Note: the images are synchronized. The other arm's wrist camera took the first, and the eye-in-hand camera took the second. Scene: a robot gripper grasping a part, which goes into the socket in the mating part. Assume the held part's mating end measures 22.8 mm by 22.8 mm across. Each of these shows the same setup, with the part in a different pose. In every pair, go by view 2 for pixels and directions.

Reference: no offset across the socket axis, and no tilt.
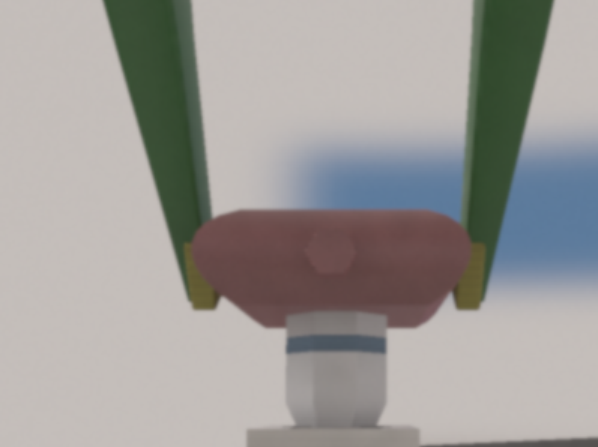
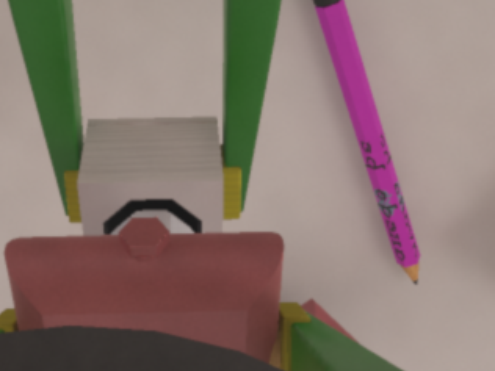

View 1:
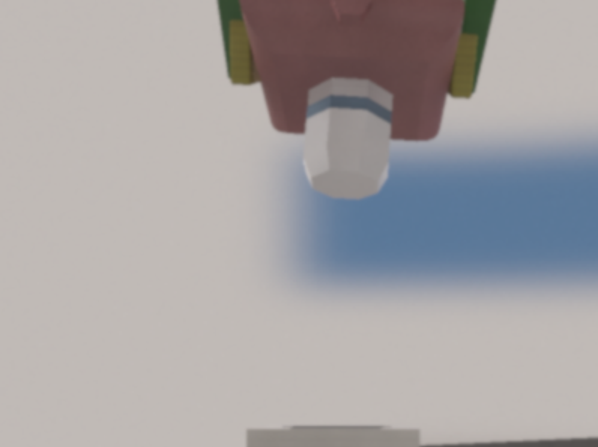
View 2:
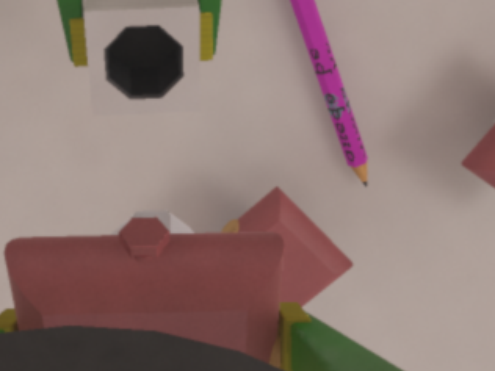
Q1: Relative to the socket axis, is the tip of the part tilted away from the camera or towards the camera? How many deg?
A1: Towards, 6.1°
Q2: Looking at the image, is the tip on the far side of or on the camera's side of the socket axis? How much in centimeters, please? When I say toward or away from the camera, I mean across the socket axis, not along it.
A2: Far side, 2.25 cm
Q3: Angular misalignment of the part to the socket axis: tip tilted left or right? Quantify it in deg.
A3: Right, 3.9°
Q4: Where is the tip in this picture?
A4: (153, 237)
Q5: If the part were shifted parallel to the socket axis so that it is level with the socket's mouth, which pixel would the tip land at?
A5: (144, 126)
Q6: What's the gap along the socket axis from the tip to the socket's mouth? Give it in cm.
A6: 6.46 cm

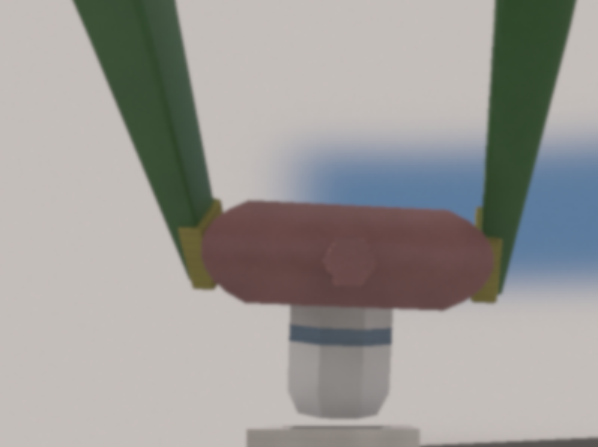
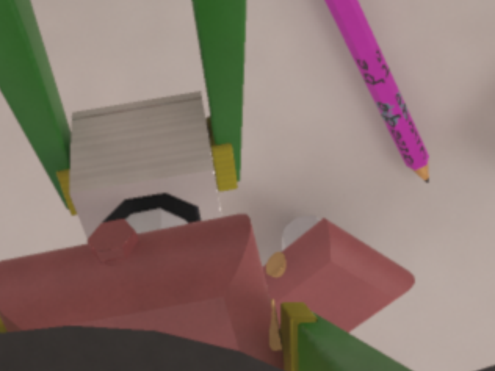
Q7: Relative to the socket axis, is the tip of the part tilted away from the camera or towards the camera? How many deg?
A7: Away, 10.8°
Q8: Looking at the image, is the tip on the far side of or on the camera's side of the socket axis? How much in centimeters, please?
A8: 0.00 cm
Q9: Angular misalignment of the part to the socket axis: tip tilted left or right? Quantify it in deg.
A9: Right, 3.8°
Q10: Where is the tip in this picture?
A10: (154, 237)
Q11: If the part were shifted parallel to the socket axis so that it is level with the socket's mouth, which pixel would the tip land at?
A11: (153, 226)
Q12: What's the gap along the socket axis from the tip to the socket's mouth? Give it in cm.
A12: 0.37 cm

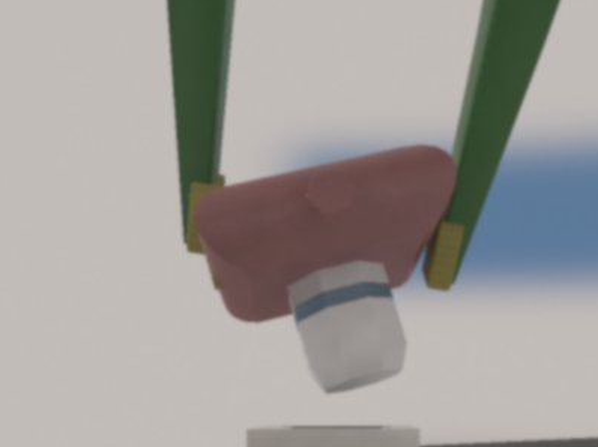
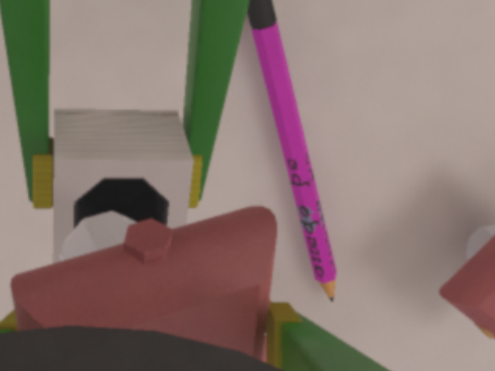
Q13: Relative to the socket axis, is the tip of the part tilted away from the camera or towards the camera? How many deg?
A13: Towards, 7.8°
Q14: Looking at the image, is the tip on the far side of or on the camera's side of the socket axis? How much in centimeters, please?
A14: Camera's side, 0.08 cm
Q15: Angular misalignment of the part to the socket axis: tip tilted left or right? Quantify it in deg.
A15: Left, 15.3°
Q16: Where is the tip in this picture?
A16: (99, 241)
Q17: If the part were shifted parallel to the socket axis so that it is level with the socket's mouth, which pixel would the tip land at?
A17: (97, 218)
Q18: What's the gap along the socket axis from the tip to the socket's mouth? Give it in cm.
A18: 1.05 cm
